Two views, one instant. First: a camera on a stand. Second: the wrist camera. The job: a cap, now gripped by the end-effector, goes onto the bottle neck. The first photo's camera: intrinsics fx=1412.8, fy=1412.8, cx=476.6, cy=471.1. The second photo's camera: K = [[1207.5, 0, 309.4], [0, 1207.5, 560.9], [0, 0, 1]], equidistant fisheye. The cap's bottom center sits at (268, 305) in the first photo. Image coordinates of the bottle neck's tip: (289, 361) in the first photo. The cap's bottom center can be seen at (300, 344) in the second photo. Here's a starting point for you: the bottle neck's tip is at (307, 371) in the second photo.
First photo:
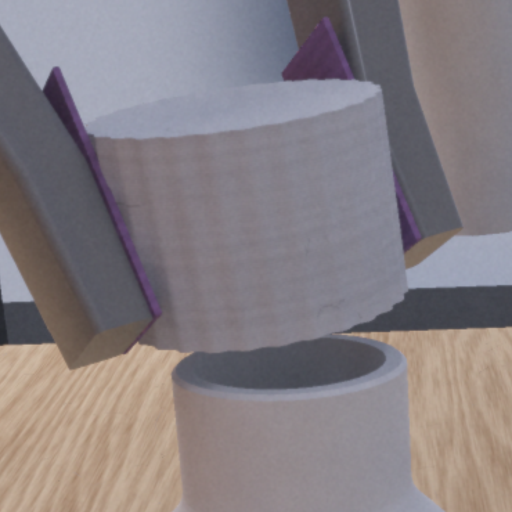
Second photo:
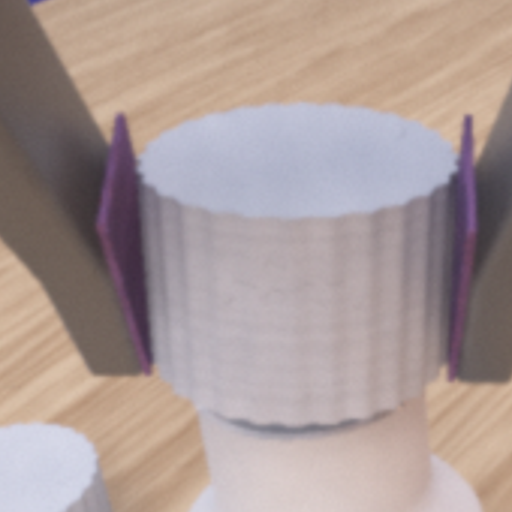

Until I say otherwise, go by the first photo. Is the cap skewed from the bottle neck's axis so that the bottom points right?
yes

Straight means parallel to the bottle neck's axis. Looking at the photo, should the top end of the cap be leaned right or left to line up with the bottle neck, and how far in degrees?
Right, 6°

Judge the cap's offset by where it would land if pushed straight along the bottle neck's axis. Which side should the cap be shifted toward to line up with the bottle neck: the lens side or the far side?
the lens side

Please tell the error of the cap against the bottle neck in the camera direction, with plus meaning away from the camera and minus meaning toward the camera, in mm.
+5 mm

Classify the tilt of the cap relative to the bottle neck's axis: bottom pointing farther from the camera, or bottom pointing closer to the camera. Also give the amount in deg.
farther, 3°

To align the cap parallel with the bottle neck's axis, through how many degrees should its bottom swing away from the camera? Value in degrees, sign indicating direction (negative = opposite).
-3

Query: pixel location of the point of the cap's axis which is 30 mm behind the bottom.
(233, 106)

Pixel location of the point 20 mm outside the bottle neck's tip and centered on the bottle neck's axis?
(281, 230)

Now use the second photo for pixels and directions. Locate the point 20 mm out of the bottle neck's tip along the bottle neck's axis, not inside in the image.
(291, 254)

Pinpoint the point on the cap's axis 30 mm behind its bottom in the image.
(297, 153)

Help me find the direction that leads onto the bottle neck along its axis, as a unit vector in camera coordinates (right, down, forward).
[0.12, 0.76, 0.64]

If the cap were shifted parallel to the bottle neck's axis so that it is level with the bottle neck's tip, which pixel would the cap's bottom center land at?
(306, 389)

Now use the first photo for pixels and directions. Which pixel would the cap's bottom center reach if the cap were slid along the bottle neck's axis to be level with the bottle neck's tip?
(271, 354)

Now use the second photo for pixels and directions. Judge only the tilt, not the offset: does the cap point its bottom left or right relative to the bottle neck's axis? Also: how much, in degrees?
left, 6°

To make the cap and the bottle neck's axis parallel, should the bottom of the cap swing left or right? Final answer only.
right
